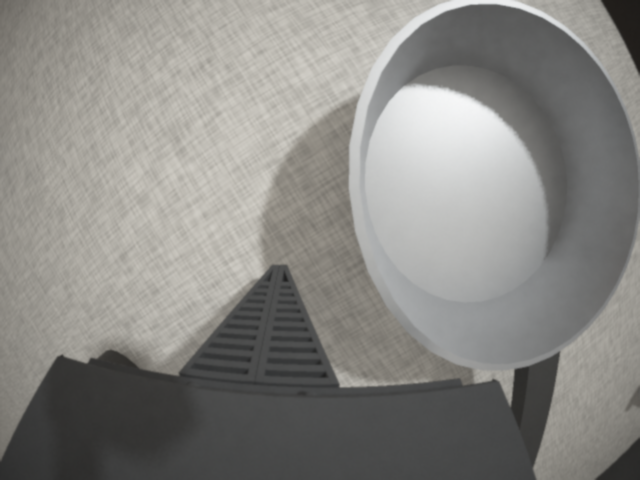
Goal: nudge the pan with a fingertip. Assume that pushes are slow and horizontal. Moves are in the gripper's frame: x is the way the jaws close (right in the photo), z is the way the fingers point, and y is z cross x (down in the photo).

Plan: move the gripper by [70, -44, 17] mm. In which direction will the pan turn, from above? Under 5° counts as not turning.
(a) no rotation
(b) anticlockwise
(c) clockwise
c
